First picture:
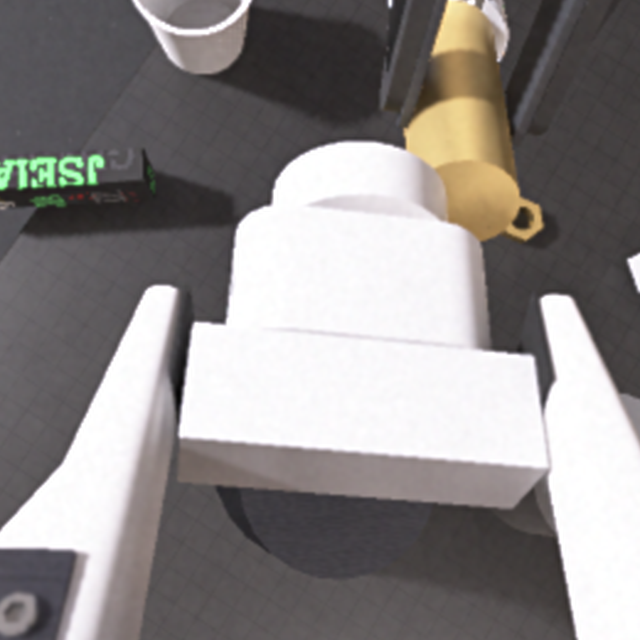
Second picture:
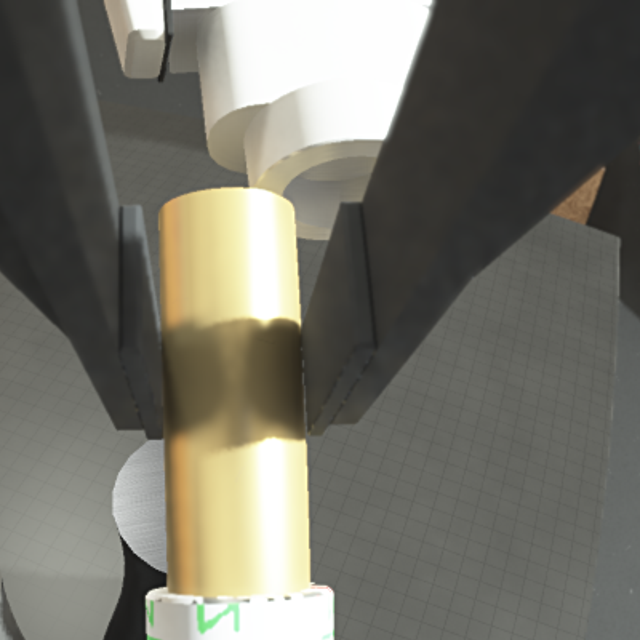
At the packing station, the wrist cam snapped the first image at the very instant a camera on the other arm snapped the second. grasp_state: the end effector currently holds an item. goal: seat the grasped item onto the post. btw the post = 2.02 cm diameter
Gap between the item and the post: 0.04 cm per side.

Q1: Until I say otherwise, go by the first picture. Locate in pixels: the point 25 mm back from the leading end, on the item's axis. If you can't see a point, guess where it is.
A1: [359, 321]
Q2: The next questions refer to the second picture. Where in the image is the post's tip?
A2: [226, 213]
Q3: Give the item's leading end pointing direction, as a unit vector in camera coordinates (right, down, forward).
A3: [0.07, 0.98, -0.21]
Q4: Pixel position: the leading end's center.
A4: [349, 194]
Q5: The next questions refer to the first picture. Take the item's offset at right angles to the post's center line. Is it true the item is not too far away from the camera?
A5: Yes
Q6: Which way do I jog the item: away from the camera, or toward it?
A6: away
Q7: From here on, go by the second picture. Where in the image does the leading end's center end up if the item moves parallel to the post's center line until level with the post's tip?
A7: [351, 213]
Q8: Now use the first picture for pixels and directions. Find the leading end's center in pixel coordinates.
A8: [359, 199]
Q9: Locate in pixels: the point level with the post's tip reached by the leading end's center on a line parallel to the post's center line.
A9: [360, 188]
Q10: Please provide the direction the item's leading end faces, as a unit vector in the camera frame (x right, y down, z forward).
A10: [0.02, -0.81, 0.59]
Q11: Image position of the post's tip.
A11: [463, 204]
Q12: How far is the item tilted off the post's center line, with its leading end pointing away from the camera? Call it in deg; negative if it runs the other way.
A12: -10
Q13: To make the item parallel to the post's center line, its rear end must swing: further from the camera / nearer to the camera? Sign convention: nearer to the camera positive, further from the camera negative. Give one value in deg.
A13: 10
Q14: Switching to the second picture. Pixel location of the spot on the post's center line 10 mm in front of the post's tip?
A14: [223, 154]
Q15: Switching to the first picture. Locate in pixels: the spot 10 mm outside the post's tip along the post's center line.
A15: [466, 242]
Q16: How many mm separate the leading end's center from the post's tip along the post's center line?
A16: 3.1 mm
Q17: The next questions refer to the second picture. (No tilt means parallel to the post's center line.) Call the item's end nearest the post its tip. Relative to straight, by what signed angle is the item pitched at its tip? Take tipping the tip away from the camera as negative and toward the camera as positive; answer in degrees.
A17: +9°
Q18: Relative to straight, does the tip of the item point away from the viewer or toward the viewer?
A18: toward
